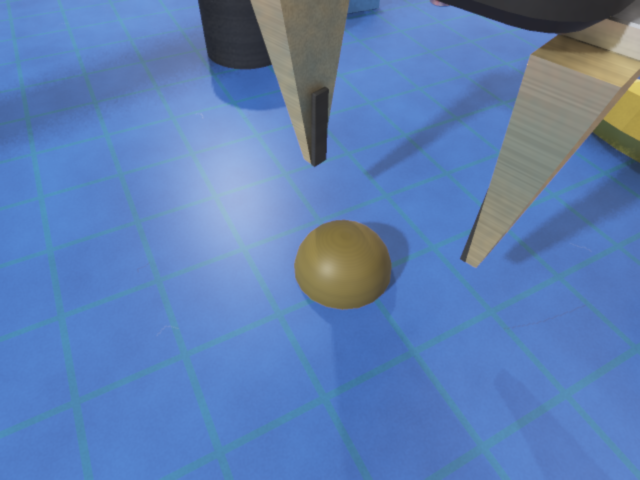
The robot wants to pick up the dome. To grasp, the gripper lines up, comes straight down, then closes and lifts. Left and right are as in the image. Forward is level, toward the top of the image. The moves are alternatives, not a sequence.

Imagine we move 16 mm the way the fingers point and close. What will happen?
A finger catches its edge, and pushes it aside.

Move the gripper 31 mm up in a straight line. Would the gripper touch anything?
No

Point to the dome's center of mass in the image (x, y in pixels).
[343, 256]
